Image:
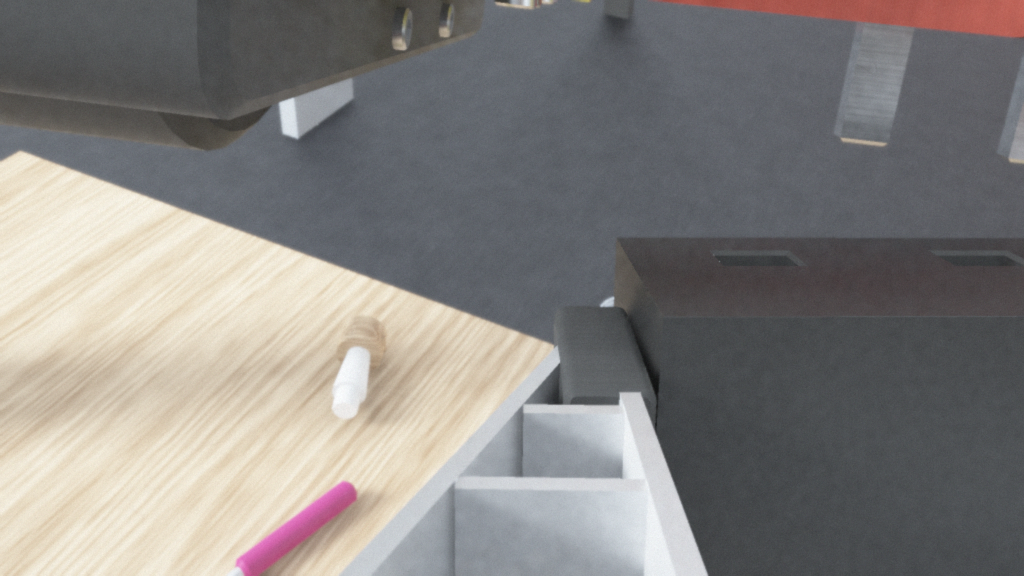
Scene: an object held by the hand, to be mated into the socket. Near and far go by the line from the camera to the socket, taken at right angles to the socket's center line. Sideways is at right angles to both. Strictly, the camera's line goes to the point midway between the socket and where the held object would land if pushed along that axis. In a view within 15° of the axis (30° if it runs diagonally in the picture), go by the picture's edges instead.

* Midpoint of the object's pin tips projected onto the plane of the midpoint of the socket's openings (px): [937, 182]
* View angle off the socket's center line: 76°
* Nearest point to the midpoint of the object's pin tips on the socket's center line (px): [875, 215]
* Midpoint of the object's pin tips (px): [942, 152]
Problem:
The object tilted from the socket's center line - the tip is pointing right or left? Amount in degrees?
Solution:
Left, 5°
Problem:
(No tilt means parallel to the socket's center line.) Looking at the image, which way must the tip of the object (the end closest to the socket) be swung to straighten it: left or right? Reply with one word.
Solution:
right
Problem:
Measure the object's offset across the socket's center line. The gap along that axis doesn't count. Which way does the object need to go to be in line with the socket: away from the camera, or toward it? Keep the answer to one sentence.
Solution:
It needs to go toward the camera.
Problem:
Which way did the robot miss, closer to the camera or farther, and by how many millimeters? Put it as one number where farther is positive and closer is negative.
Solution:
+45.6 mm
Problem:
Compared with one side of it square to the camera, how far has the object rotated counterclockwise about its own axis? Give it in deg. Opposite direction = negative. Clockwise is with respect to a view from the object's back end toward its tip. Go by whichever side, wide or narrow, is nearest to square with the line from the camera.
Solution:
20
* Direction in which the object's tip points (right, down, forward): [-0.11, 0.95, 0.30]
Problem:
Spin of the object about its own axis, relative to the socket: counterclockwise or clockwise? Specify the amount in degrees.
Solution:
Clockwise, 8°
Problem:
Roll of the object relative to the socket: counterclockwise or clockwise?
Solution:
Clockwise
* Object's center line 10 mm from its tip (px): [960, 76]
